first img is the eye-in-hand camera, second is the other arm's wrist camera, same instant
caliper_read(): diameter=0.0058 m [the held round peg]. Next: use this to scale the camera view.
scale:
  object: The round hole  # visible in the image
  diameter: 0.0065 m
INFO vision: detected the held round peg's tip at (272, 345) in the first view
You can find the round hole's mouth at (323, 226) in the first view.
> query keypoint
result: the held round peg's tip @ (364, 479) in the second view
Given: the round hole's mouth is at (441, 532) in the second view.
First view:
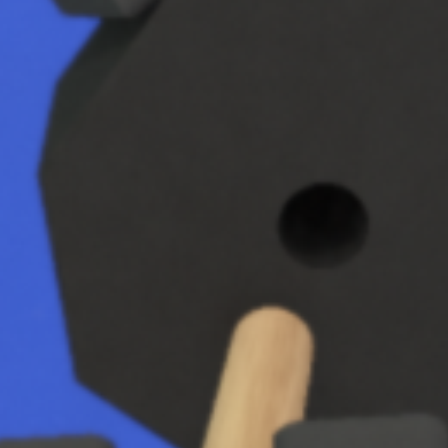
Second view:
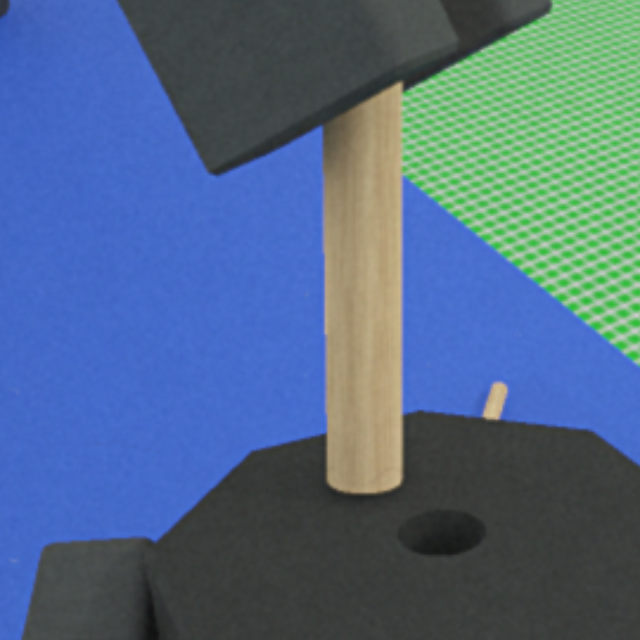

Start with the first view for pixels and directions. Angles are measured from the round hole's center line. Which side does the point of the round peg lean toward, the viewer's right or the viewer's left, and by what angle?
The viewer's right, 9°
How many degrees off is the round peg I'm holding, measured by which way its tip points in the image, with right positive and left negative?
9°
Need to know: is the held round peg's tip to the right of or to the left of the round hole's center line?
Left
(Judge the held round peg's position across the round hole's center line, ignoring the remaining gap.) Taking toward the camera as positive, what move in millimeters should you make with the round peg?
8 mm
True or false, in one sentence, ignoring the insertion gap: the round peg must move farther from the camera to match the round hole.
False, it must not move farther from the camera.
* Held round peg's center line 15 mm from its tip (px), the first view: (253, 435)
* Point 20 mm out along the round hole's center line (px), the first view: (355, 328)
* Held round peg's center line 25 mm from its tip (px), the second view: (362, 161)
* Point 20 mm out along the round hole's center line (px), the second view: (426, 274)
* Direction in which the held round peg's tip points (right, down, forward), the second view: [0.00, 0.97, 0.24]
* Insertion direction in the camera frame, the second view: [0.06, 0.93, 0.37]
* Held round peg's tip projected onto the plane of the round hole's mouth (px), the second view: (364, 486)
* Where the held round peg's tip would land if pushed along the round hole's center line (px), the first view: (271, 342)
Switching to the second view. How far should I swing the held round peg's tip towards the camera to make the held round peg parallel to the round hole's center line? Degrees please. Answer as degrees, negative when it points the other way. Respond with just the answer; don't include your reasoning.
-8
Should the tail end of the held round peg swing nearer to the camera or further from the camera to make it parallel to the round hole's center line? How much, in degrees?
Nearer, 8 degrees
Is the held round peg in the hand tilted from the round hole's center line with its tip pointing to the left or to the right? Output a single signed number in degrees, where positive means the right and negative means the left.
-4
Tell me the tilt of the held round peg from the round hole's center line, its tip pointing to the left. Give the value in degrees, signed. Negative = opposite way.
4
